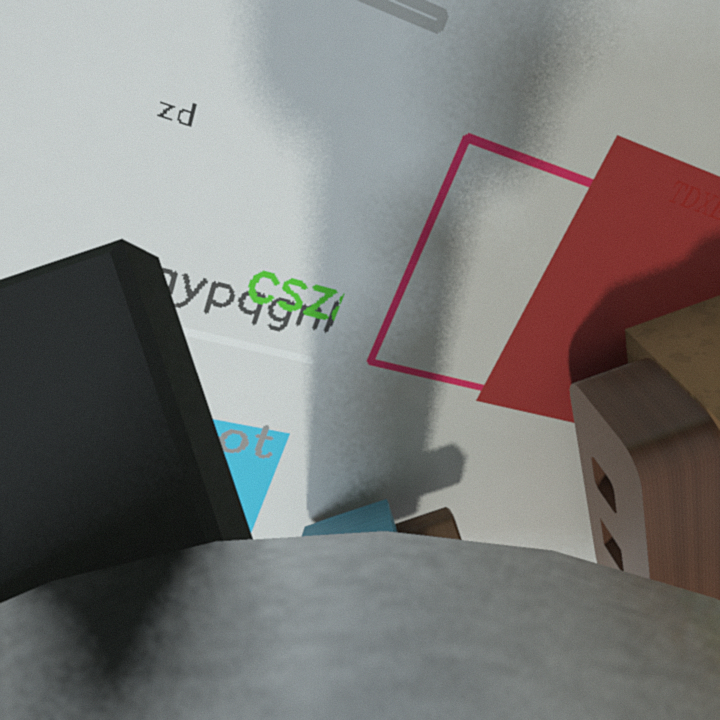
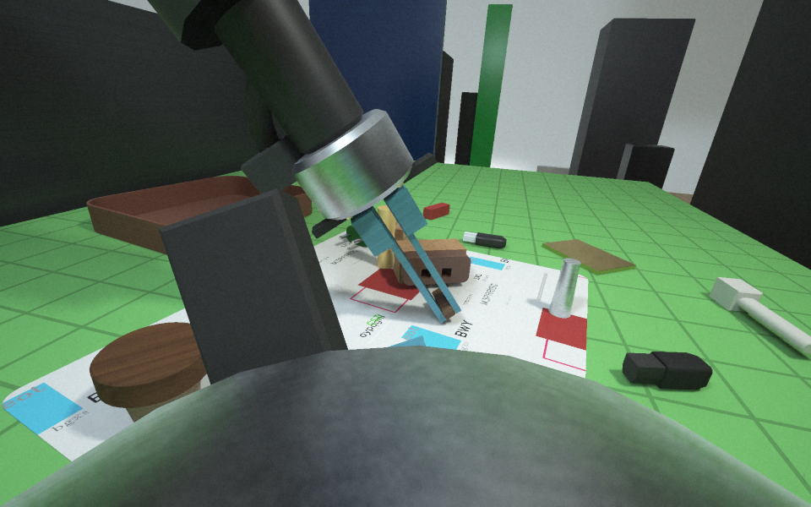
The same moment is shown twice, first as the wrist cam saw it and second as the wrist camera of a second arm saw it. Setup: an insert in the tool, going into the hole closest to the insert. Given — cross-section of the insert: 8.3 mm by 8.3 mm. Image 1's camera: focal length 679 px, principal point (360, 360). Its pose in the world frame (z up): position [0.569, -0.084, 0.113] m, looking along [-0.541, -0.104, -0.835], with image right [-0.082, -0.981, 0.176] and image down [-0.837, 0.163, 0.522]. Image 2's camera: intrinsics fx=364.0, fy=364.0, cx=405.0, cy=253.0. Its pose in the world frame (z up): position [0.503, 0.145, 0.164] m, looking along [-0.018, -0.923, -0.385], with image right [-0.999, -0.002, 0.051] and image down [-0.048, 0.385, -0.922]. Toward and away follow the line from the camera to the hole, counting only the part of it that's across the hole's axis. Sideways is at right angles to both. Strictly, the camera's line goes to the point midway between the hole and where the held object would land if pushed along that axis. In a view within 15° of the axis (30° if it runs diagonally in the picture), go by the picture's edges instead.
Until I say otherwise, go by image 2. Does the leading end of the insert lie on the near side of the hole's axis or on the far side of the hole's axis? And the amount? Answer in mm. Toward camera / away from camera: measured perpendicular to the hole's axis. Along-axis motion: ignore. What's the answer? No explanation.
far side, 4.4 mm
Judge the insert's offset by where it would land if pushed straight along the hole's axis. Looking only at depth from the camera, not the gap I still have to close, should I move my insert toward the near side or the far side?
Toward the near side.
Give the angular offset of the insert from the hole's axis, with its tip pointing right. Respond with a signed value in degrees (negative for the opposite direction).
1.3
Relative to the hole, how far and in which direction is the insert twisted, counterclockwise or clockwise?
It's twisted 33.4° counterclockwise.
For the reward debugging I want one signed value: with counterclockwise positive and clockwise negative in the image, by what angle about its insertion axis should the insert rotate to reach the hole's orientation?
-33.4°
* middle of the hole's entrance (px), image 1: (603, 484)
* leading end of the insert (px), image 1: (457, 529)
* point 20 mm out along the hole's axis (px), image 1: (501, 521)
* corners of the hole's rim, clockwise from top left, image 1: (590, 452), (613, 484), (617, 517), (595, 484)
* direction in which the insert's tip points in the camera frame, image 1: [0.95, -0.32, 0.00]
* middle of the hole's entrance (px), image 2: (426, 273)
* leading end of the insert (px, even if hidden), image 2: (437, 293)
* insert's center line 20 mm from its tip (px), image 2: (445, 306)
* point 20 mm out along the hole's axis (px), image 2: (432, 284)
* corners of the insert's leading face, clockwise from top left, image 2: (432, 292), (439, 287), (443, 294), (436, 298)
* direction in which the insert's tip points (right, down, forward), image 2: [-0.19, -0.39, 0.90]
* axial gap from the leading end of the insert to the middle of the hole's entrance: 28.0 mm
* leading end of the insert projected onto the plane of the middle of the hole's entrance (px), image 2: (428, 277)
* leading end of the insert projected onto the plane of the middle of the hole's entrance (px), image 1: (595, 480)
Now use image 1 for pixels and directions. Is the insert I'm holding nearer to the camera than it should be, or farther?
It's farther than it should be.
